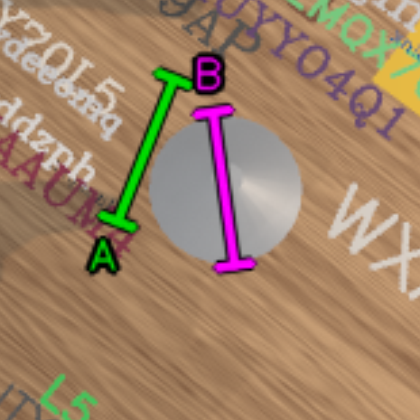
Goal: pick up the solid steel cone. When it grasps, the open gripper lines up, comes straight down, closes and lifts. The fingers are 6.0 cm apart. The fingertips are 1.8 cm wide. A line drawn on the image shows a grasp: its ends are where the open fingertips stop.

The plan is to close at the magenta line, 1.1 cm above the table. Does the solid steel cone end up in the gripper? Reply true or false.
false
